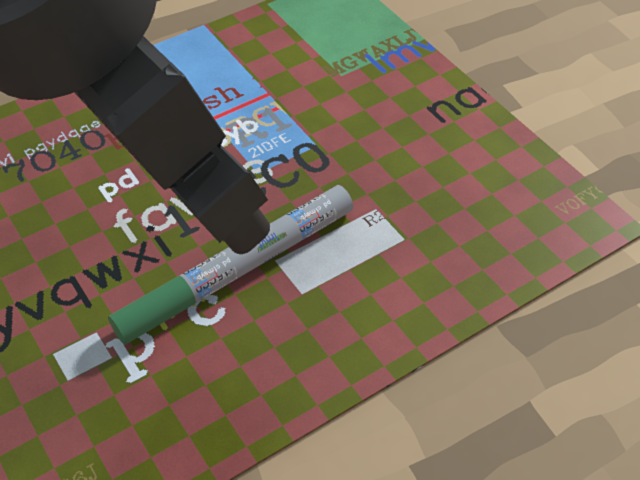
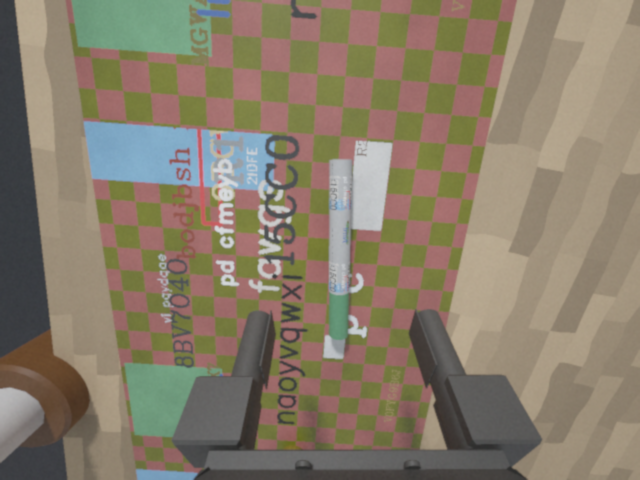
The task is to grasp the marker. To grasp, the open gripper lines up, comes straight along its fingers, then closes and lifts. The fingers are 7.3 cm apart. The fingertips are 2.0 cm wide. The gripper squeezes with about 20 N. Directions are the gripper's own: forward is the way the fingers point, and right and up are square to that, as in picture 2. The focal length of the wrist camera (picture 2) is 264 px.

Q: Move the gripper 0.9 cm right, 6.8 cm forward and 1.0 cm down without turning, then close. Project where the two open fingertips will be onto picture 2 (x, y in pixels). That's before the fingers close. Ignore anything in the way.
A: (299, 257) and (395, 256)

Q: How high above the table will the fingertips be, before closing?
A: 1.0 cm

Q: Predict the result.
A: It's held firmly, and lifts cleanly.

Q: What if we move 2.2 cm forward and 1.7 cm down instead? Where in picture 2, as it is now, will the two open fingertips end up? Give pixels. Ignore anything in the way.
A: (282, 312) and (396, 311)

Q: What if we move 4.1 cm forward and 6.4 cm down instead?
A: (290, 331) and (382, 330)

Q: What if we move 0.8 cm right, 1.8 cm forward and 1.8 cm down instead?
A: (294, 316) and (411, 315)

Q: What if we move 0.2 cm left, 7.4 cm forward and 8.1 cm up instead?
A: (273, 130) and (398, 128)

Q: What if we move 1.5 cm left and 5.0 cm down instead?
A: (260, 372) and (374, 371)

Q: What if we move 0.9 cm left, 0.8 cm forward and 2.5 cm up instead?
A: (252, 278) and (398, 277)

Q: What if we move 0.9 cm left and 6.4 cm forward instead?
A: (274, 250) and (374, 249)
